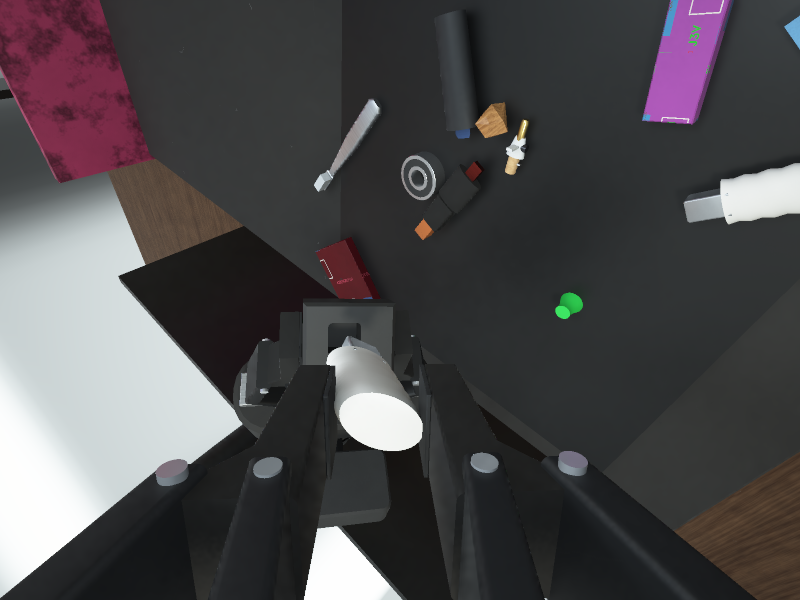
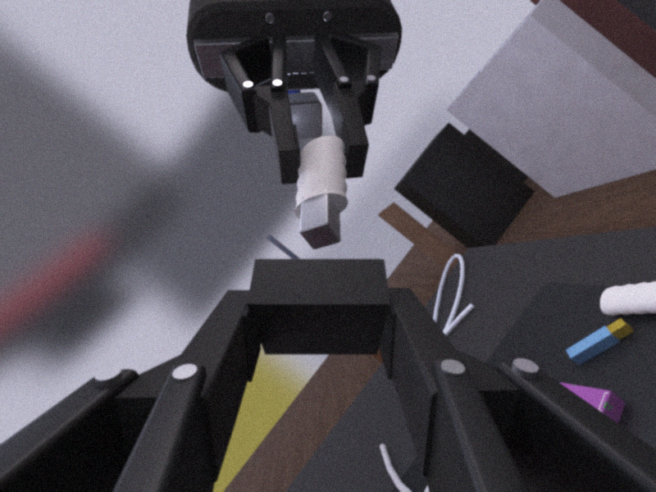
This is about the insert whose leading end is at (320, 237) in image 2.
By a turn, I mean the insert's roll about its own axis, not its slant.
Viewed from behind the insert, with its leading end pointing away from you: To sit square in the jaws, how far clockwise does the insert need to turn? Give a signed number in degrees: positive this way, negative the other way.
-27
